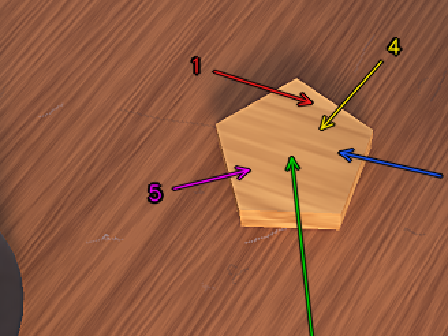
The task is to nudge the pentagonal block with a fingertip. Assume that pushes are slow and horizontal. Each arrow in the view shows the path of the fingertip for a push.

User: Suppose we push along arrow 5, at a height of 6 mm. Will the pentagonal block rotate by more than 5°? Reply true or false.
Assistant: false
